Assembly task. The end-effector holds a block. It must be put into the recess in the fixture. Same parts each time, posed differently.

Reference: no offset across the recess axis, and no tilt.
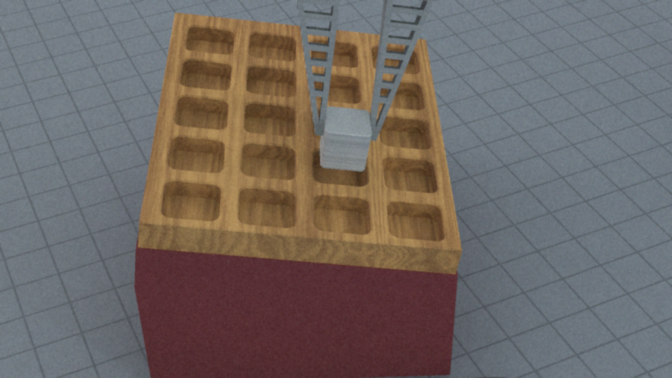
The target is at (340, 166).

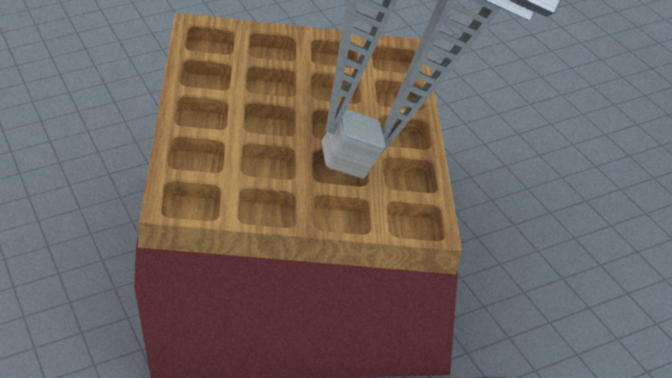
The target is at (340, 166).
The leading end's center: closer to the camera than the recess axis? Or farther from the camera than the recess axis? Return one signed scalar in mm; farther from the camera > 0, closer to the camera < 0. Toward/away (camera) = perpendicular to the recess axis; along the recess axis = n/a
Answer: 0

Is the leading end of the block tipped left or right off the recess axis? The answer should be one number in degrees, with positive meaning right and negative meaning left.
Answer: -19
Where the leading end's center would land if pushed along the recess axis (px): (341, 167)
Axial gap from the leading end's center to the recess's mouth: 6 mm

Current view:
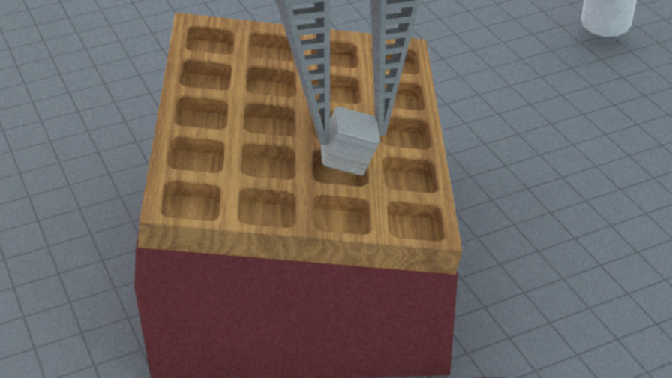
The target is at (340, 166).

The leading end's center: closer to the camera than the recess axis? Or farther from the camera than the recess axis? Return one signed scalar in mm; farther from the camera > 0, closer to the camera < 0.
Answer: -1

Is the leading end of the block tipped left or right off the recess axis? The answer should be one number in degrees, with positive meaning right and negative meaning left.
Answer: -12
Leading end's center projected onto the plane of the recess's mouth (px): (340, 167)
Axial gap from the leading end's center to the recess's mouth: 8 mm

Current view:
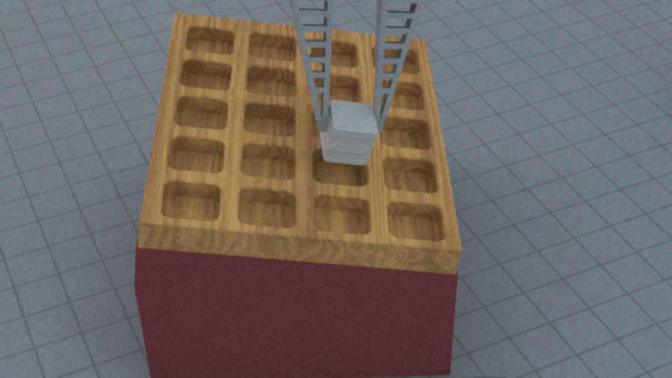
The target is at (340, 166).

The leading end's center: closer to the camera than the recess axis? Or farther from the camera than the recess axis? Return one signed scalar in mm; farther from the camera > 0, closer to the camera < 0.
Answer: +3

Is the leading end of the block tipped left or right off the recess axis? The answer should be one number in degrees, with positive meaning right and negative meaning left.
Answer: -6
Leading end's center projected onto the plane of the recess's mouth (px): (340, 163)
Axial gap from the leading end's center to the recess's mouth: 11 mm

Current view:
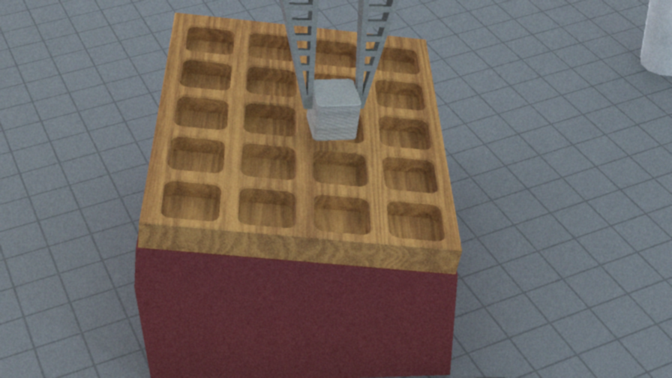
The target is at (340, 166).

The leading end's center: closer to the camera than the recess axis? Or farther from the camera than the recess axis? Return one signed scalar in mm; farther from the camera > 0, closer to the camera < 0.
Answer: +20

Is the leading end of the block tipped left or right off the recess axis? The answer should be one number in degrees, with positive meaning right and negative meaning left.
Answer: +1
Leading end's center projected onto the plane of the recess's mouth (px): (327, 145)
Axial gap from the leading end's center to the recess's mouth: 14 mm

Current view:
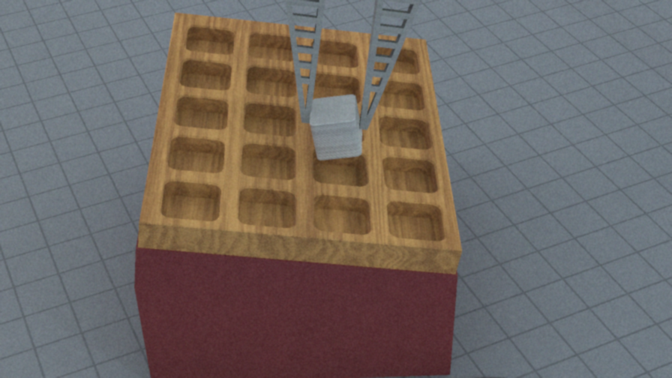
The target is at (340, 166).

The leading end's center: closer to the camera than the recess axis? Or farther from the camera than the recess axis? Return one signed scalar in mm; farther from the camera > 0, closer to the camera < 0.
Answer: +2

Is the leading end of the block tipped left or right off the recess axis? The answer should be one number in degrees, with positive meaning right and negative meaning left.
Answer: +17
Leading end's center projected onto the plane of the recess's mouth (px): (336, 164)
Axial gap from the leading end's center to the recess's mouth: 15 mm
